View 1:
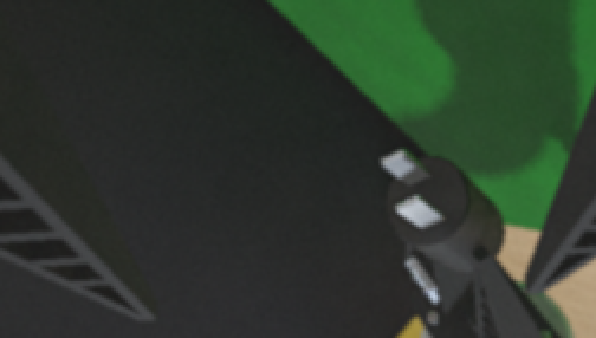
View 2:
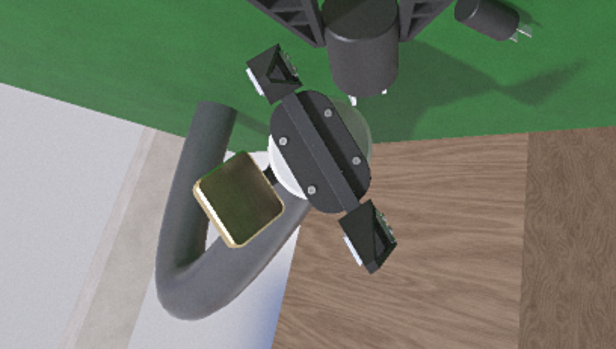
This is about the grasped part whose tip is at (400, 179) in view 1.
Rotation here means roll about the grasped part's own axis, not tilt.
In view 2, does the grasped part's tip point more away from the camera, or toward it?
Away
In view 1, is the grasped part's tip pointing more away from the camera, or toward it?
Toward
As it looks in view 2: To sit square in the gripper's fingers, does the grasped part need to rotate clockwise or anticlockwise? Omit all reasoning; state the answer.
Clockwise
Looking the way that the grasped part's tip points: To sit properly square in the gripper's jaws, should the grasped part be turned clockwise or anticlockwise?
Clockwise
